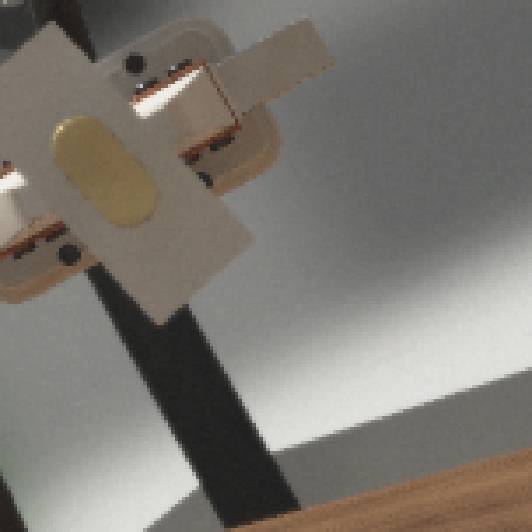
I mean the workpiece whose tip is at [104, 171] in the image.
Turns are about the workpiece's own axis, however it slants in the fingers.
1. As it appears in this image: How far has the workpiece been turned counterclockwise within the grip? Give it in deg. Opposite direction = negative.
+14
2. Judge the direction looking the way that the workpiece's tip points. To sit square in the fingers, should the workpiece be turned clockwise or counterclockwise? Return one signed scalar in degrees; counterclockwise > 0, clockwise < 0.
+14
